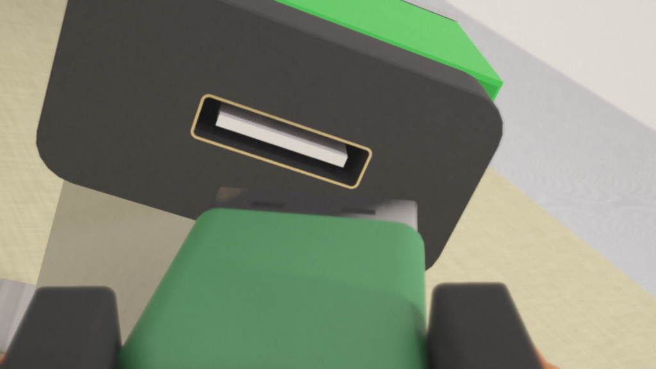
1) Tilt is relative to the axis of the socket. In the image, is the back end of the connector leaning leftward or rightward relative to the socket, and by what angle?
Leftward, 8.9°
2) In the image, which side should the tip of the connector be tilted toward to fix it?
Left
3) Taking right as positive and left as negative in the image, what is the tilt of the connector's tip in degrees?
8.9°
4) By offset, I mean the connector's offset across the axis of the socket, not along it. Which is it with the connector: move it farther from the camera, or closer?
Move it closer to the camera, 2 mm.
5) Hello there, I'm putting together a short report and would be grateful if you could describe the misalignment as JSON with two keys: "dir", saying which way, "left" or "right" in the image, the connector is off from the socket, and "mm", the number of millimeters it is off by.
{"dir": "right", "mm": 5}
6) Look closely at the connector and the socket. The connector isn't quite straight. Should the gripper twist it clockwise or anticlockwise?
clockwise
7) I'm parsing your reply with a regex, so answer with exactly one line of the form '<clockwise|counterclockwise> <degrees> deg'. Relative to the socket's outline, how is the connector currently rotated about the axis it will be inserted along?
counterclockwise 19.7 deg
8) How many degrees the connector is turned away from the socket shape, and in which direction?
19.7° counterclockwise
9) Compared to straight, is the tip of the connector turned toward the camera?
No
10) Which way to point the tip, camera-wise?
Toward the camera.
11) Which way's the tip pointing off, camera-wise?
Away from the camera.
